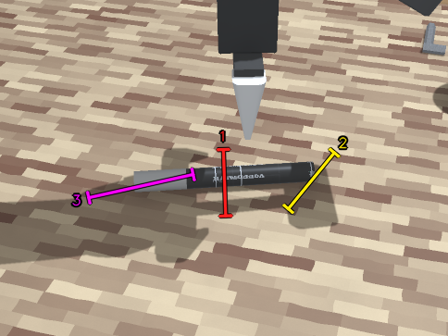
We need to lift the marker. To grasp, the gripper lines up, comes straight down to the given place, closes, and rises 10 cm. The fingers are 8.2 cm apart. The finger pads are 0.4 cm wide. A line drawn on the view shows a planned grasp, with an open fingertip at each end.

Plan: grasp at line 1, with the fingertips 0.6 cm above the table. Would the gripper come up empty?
No
